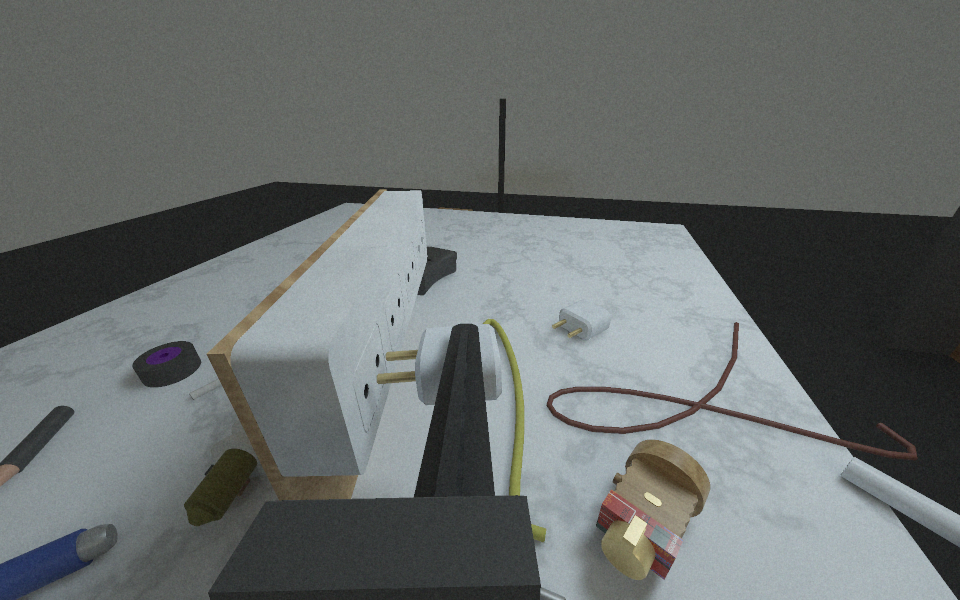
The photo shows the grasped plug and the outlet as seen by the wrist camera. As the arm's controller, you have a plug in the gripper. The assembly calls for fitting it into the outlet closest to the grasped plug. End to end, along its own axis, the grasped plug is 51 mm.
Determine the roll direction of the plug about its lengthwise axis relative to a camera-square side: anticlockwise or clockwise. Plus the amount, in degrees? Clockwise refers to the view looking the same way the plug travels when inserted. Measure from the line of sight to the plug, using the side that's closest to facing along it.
anticlockwise, 30 degrees
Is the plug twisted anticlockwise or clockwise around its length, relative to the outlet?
clockwise
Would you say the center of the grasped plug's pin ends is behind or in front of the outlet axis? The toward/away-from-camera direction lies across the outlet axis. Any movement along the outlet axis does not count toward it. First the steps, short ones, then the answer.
Leading end at (382, 367), outlet at (372, 375)
Gap along the axis ≈ 2.9 mm
Pushed straight in, it lands at (375, 367)
Its miss has a component of 2.9 px away from the viewer
Scale that way ≈ 0.67 px/mm
Offset = 2.9 / 0.67 = 4.3 mm
=> behind
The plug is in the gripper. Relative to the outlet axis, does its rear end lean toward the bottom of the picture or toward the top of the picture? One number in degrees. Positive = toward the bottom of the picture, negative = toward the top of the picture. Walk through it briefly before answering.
Leading end at (382, 367)
50 mm back along its center line: (494, 358)
If it were straight, that would be at (495, 365)
The difference has a component of 6.3 px toward the top of the picture
At about 2.28 px/mm, that's 6.3 / 2.28 = 2.8 mm
Its rear end leans asin(2.8 / 50) = 3° that way, so its leading end points toward the bottom of the picture
=> -3
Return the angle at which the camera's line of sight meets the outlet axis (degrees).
74 degrees
